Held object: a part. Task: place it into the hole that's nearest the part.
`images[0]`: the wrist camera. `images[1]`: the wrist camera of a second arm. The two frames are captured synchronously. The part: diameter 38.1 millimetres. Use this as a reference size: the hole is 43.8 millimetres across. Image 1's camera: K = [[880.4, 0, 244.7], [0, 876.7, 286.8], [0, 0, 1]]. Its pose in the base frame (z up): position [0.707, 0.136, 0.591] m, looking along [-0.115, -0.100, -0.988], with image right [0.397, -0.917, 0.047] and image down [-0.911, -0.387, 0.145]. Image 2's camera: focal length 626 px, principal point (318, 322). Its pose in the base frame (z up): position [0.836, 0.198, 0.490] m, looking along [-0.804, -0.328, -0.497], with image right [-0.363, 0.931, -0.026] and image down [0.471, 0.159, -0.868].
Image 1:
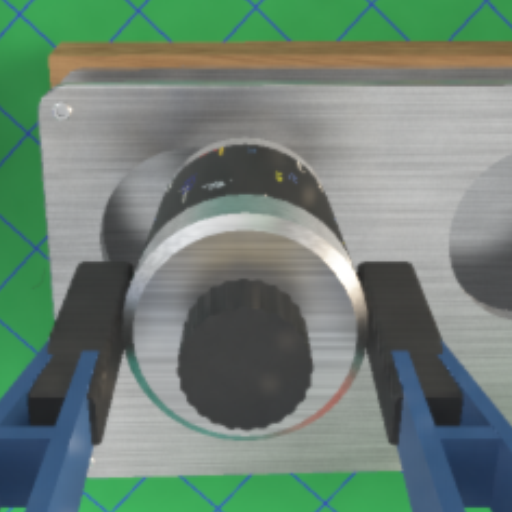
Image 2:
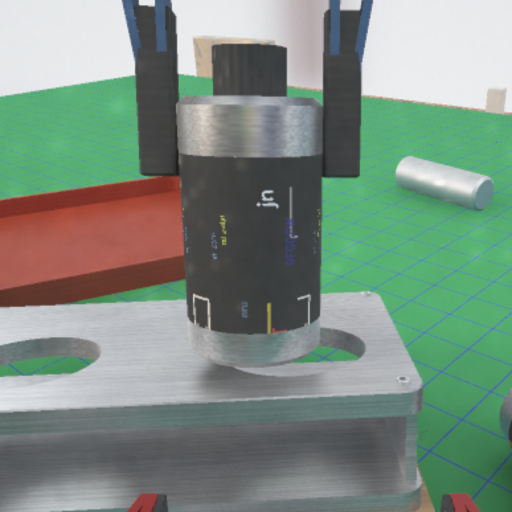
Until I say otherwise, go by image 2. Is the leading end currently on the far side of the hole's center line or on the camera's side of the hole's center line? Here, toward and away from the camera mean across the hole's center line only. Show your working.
Image 2: leading end at (255, 345), hole at (294, 348)
Image 1: leading end at (245, 219), hole at (195, 240)
Let g be the gap along the axis, d the offset away from image 2's camera, and s the offset to the right in image 2
s ≈ -11.7 mm
In image 2 it looks 1.5 mm out along the axis: 0.94 g + 0.34 d + 0.01 s = 1.5
In image 1 it looks -5.0 mm out along the axis: 0.3 g + 0.95 d + 0.08 s = -5.0
Solving: g = 3.7 mm, d = -5.4 mm
=> Camera's side

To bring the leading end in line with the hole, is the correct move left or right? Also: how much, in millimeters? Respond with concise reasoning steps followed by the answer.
Leading end at (255, 345), hole at (294, 348)
Gap along the axis ≈ 3.7 mm
Pushed straight in, it lands at (256, 357)
Its miss has a component of 38.8 px left
Scale that way ≈ 3.33 px/mm
Offset = 38.8 / 3.33 = 11.7 mm
=> Right, 11.7 mm

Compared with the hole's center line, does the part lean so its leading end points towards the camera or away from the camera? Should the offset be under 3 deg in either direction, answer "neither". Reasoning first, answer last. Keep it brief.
If it were straight, the part would be seen about 71° from end-on
It's seen about 69° from end-on
Its rear end leans 71 - 69 = 2° towards the camera, so its leading end points away from the camera
=> neither
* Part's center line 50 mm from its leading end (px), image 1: (245, 295)
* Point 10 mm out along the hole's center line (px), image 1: (194, 254)
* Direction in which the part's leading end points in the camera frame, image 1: [0.00, -0.33, 0.94]
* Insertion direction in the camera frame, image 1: [-0.05, -0.35, 0.94]
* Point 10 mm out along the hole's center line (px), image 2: (292, 317)
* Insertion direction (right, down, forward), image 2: [0.03, 0.95, 0.30]
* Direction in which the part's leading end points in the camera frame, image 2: [-0.01, 0.95, 0.32]
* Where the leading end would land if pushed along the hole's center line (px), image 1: (244, 215)

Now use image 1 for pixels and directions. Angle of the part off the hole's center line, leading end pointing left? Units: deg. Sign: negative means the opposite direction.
-3
